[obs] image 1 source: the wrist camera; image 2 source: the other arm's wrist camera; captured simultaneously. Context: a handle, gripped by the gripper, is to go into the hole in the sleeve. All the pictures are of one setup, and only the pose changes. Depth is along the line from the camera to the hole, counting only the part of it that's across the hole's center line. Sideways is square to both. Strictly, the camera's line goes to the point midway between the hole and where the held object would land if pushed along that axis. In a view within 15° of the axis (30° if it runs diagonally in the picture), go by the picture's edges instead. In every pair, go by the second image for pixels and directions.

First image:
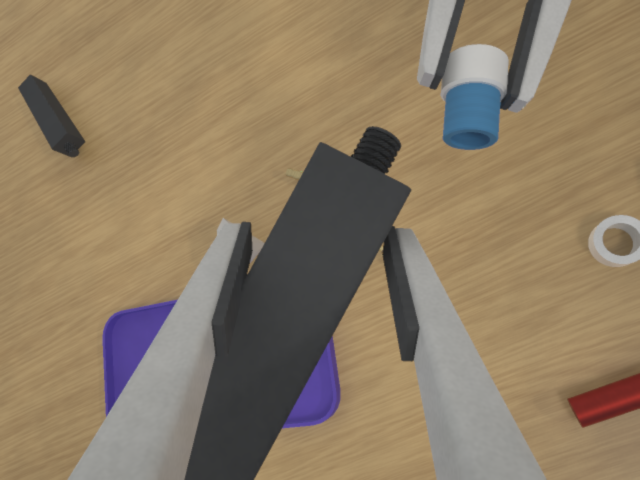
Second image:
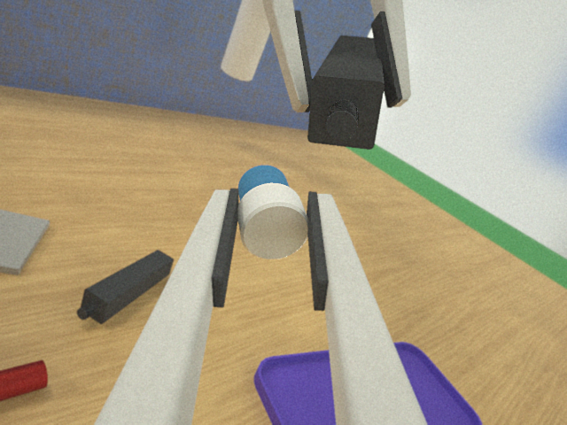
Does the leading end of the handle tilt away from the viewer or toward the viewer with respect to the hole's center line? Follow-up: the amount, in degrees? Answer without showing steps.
11° toward

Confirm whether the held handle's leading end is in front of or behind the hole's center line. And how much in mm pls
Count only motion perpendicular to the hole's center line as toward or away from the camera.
1 mm in front
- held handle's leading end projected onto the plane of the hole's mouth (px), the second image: [350, 137]

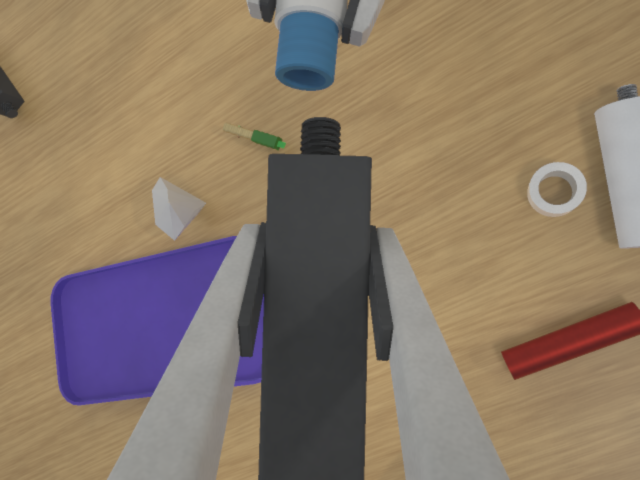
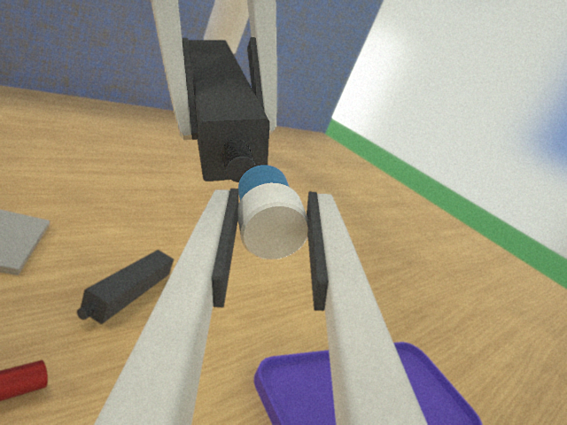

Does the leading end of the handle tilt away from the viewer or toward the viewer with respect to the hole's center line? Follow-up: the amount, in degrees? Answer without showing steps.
6° away

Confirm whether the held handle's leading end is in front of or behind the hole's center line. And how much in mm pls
1 mm in front
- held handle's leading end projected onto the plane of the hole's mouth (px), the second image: [245, 187]

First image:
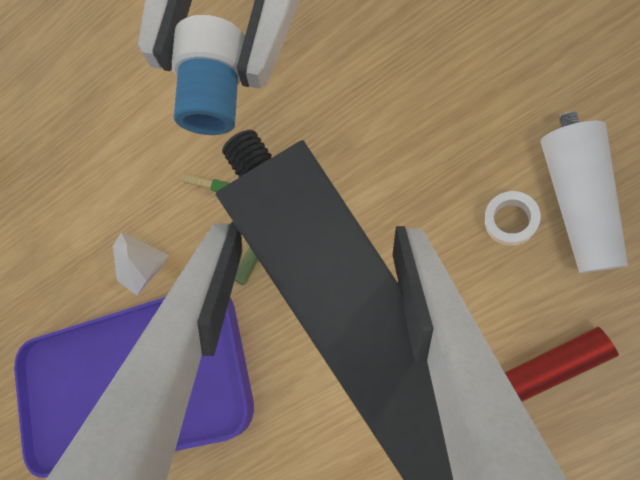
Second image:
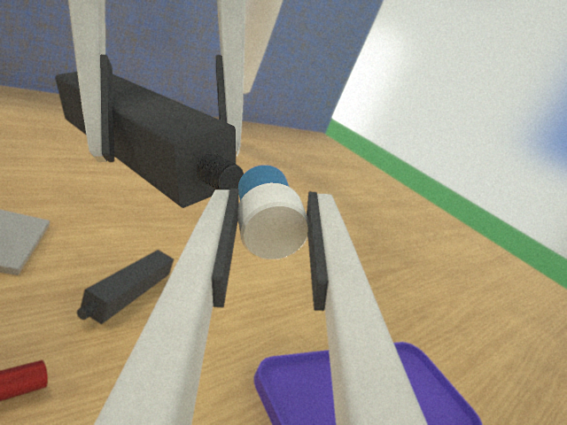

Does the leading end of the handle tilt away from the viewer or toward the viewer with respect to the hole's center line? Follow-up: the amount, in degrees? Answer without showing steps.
8° away

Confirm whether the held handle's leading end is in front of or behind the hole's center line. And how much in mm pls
2 mm in front
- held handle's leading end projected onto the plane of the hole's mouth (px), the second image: [233, 188]

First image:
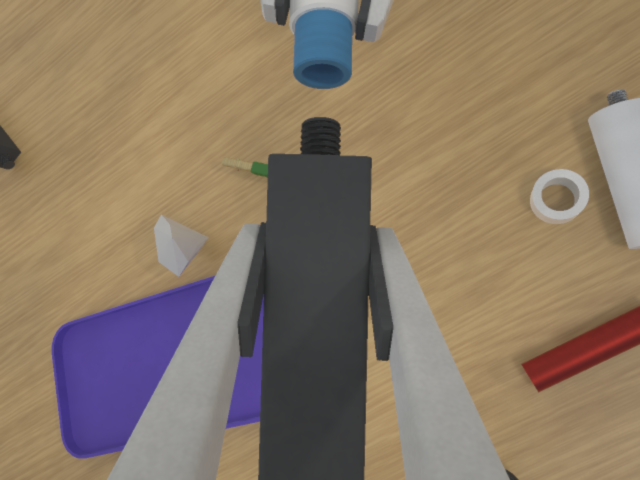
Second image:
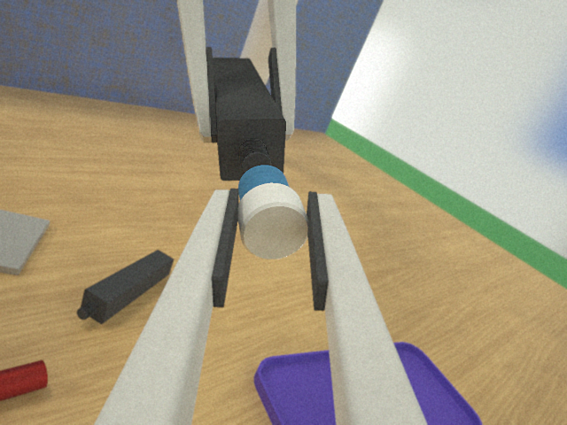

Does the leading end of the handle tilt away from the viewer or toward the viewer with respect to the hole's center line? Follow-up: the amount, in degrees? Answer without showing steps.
0°

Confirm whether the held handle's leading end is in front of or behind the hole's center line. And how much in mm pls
0 mm
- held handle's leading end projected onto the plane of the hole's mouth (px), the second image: [262, 186]

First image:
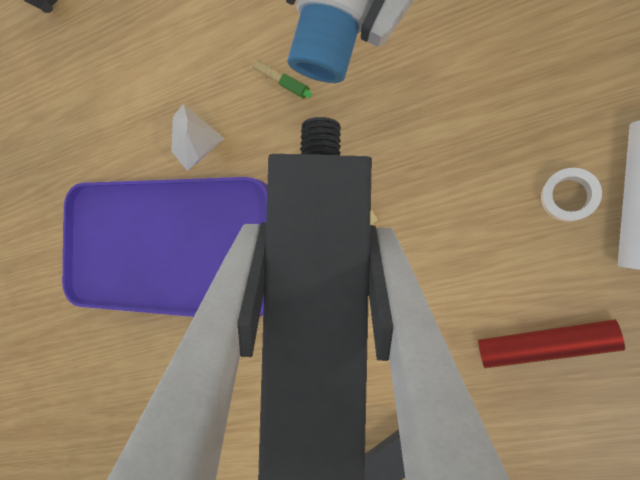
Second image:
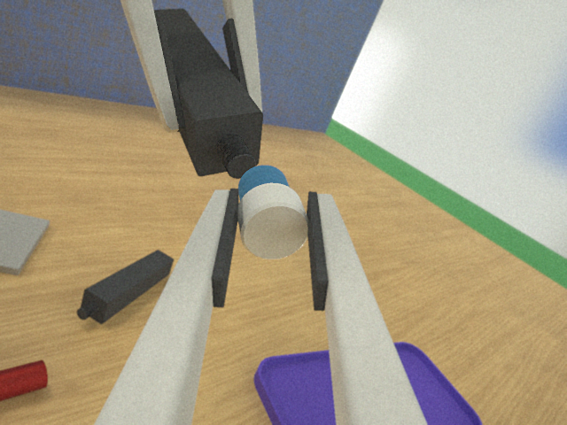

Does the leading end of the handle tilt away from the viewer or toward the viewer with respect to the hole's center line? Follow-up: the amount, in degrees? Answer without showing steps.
16° away

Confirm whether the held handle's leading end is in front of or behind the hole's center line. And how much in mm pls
2 mm in front
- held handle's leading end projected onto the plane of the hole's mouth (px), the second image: [246, 186]

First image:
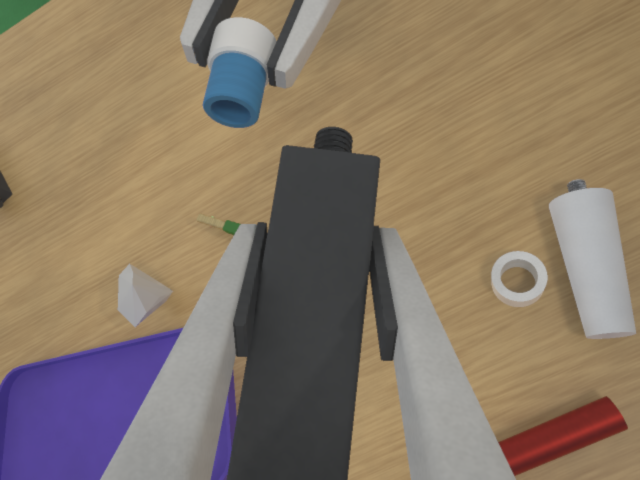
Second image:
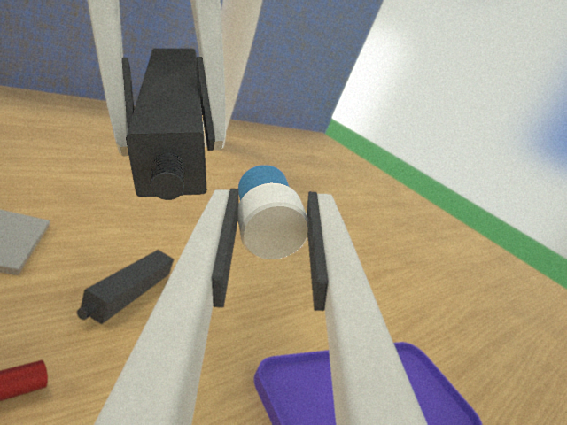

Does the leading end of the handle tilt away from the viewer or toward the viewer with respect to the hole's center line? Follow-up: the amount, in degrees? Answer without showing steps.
4° away

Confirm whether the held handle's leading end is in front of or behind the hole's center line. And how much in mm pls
1 mm in front
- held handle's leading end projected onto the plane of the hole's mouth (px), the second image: [166, 193]
